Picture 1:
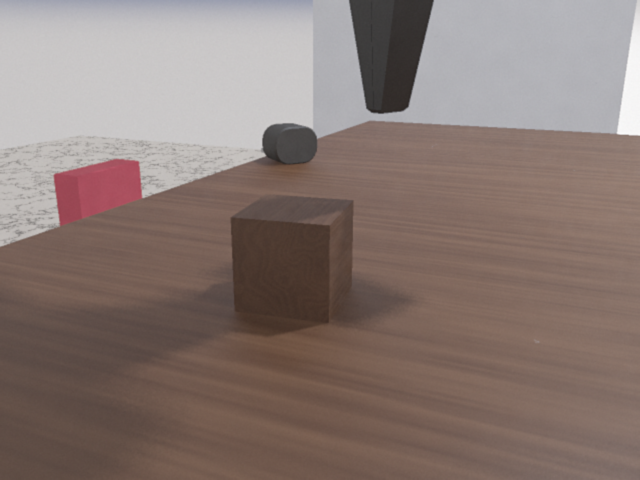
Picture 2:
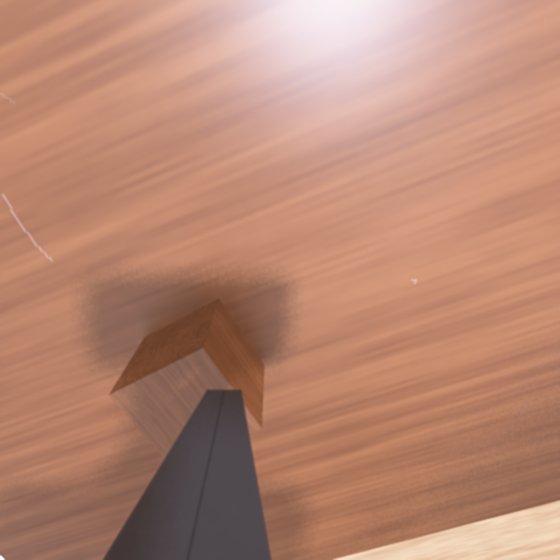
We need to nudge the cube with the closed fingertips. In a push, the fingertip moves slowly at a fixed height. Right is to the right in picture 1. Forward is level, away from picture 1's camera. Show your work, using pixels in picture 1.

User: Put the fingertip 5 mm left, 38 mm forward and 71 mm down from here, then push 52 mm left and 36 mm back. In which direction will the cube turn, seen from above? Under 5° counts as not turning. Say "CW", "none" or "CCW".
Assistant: Center of mass: (295, 254)
Path: (364, 250) to (251, 276)
Looking along the push, its line passes 20 mm right of the center of mass.
Pushing on the right turns it counterclockwise.
Answer: CCW
